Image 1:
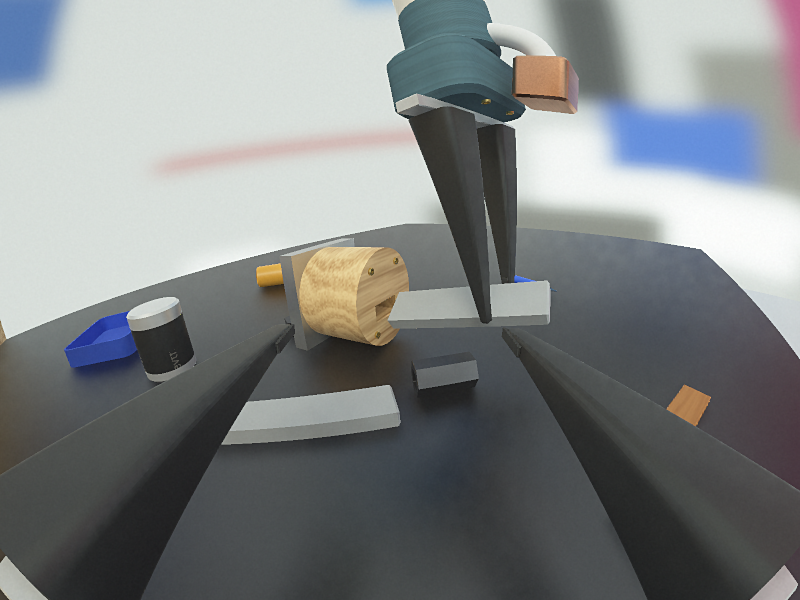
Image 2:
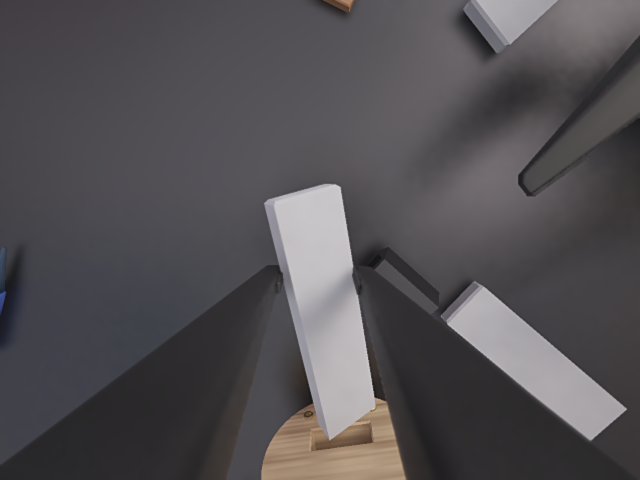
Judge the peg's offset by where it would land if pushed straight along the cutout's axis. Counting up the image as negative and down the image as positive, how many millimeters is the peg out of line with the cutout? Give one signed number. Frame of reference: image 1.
+0.9 mm
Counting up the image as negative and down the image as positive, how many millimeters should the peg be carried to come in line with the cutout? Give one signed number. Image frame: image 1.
-0.9 mm
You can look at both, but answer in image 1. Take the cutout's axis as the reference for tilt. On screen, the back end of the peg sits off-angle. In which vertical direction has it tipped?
Up
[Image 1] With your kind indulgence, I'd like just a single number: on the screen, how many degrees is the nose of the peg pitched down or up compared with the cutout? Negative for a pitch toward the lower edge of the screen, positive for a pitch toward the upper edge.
-9°
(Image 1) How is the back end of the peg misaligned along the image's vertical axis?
Tilted up
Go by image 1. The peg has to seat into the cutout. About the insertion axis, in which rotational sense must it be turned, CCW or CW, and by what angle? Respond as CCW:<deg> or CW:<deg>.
CW:31
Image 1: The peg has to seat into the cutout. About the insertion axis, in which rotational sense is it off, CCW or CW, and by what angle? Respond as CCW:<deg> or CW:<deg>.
CCW:31
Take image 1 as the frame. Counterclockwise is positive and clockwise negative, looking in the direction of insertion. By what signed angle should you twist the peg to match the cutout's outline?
-31°
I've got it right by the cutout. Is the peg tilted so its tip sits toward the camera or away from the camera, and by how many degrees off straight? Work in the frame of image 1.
Tip away from the camera, 4°
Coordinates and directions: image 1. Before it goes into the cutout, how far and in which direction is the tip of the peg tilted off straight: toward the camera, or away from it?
4° away from the camera
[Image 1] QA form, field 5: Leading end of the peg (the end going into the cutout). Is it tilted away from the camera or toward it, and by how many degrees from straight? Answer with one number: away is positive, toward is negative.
4°
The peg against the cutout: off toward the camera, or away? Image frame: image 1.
toward the camera
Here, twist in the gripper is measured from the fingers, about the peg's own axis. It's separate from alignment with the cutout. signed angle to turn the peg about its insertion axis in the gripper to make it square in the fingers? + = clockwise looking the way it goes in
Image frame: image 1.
+31°
